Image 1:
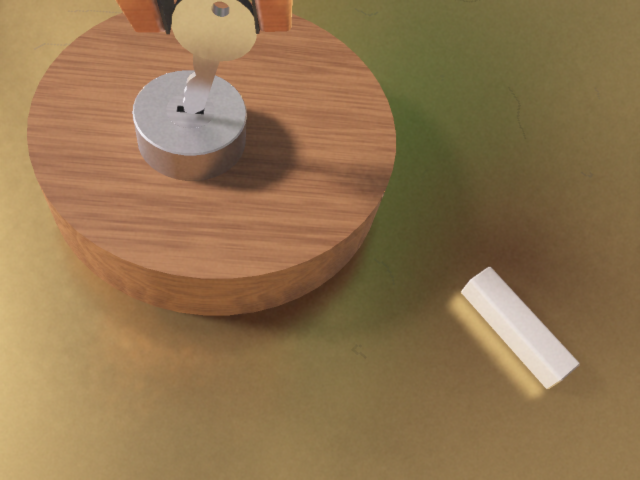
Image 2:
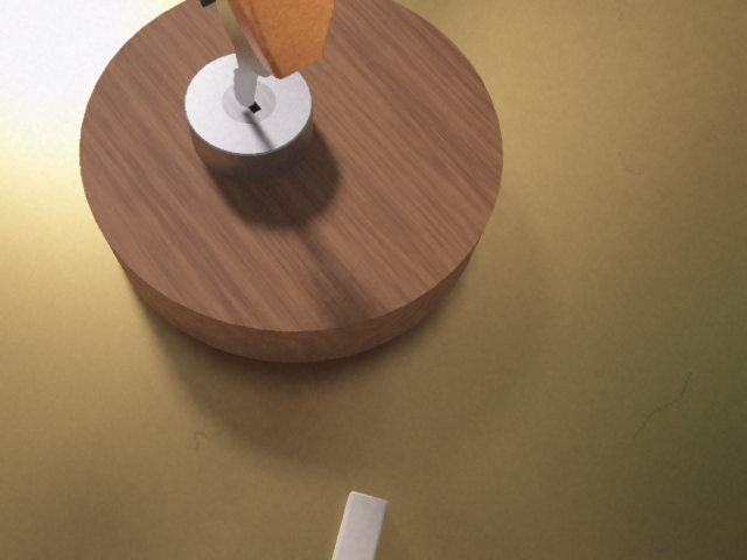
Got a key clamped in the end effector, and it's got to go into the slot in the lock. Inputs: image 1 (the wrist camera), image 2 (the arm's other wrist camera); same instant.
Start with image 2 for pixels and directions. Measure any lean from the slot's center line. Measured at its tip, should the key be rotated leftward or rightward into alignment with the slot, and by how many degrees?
Rightward, 6°
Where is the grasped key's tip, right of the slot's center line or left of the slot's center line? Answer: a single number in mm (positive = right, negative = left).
-2
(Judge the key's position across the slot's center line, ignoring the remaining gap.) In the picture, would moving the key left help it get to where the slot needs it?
No
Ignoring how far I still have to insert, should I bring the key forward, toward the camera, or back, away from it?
I should bring it back.
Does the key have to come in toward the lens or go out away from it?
out
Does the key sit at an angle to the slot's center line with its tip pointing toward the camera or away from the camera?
Away
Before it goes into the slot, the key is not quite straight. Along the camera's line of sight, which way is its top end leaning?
Toward the camera
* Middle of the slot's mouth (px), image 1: (190, 110)
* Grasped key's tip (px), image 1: (189, 110)
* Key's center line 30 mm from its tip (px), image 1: (215, 24)
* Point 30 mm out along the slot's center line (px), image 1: (185, 18)
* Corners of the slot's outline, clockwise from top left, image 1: (177, 105), (204, 108), (203, 114), (176, 112)
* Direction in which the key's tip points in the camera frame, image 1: [-0.37, 0.47, 0.80]
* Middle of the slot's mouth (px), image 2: (248, 101)
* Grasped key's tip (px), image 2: (241, 100)
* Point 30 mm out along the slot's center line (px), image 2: (237, 5)
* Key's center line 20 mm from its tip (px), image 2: (246, 55)
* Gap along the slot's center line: 2 mm
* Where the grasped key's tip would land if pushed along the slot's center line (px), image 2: (242, 104)
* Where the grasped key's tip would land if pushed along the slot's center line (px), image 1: (189, 115)
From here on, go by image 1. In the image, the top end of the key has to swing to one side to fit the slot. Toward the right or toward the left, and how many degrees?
Toward the left, 13°
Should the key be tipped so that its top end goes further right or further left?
left
